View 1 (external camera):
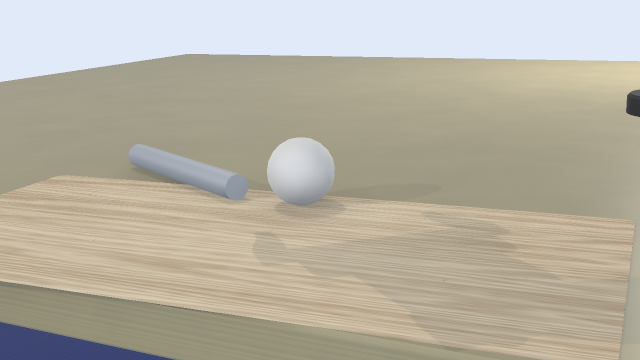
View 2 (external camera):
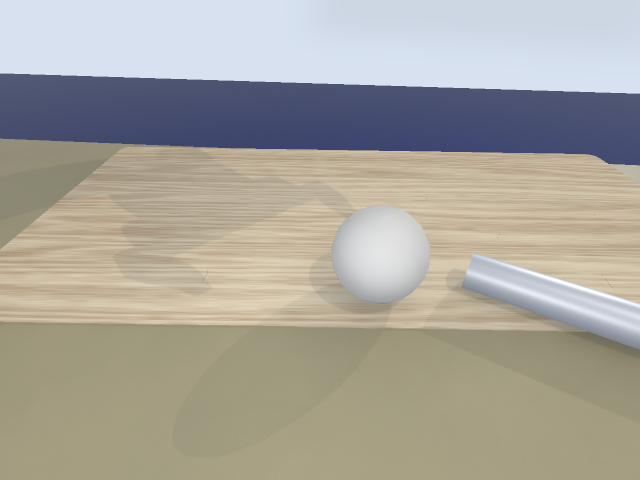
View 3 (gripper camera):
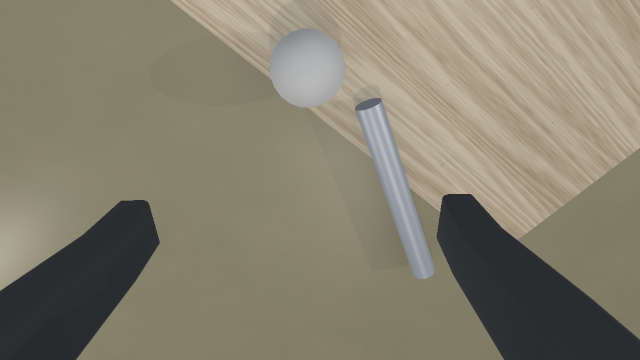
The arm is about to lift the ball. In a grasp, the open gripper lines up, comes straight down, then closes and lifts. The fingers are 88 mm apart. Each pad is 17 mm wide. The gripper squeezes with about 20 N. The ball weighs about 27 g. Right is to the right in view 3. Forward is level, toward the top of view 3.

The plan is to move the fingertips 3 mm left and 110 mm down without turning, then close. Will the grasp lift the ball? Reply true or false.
false

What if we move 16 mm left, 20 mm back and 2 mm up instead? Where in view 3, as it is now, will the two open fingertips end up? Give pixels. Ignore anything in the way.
[114, 277] and [381, 273]

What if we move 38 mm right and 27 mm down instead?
[284, 183] and [522, 178]

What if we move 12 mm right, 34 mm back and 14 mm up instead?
[197, 336] and [474, 332]

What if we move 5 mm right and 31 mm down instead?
[199, 177] and [429, 172]

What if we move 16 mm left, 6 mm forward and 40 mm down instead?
[150, 153] and [372, 148]

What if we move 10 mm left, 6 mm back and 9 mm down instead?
[139, 223] and [399, 218]

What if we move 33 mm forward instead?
[128, 120] and [458, 112]

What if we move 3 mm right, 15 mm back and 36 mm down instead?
[203, 202] and [416, 198]
